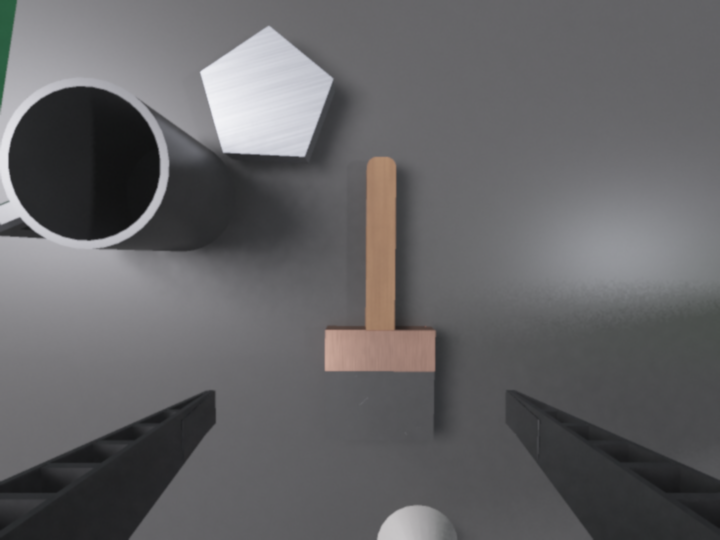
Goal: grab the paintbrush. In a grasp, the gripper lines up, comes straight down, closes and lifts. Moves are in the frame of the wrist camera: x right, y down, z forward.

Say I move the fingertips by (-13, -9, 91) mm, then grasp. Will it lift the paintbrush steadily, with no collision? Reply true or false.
false

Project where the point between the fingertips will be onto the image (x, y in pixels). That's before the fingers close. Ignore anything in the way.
(340, 334)

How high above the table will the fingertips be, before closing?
6 mm

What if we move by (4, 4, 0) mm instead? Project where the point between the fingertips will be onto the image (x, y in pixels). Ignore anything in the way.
(371, 416)

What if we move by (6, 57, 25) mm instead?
(374, 510)
